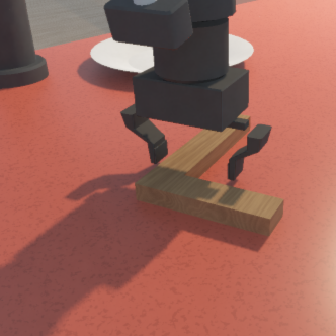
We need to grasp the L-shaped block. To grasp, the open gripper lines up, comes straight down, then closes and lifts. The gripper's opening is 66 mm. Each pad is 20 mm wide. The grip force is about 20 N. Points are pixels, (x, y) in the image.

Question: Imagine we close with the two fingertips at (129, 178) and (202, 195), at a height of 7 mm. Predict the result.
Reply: A finger hits the L-shaped block on the way in.
